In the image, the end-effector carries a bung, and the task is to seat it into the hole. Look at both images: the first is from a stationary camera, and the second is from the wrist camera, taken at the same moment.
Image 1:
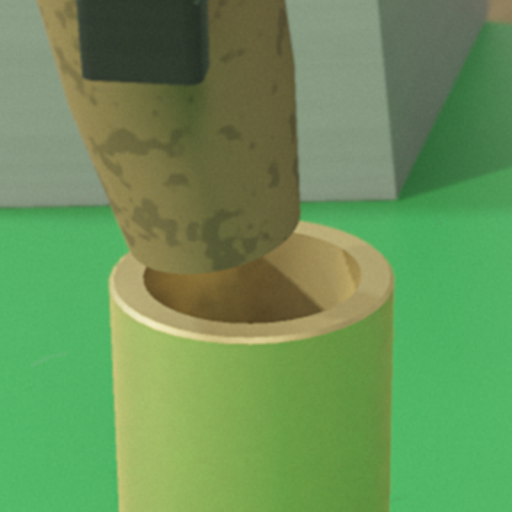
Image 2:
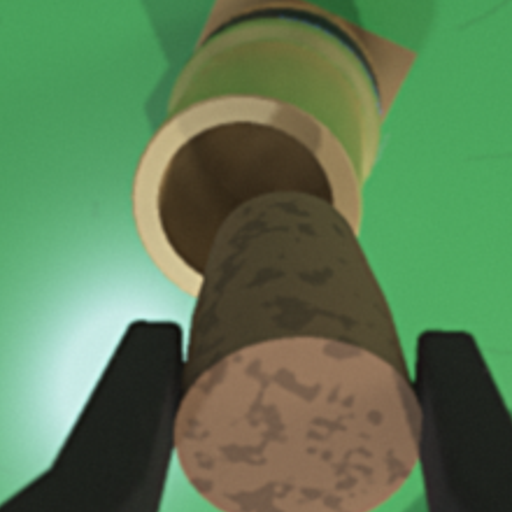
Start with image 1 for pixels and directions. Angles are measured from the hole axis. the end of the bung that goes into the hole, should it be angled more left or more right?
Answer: left
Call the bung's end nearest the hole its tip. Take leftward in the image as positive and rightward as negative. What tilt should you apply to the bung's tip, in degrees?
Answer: 10°
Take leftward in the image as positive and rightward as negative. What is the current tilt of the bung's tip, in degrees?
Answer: -10°
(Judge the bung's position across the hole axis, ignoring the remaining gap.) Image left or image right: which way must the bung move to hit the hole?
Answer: Image right
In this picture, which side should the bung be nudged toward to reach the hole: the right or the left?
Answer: It should be nudged toward the right.
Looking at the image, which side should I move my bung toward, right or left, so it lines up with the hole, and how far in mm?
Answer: Right, 3.7 mm
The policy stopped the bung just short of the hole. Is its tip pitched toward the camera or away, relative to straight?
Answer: Its tip is pitched away from the camera.
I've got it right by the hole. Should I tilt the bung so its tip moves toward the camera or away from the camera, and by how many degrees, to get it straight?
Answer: Tip toward the camera, 6°
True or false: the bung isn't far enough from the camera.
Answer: True
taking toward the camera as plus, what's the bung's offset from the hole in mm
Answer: +5.2 mm
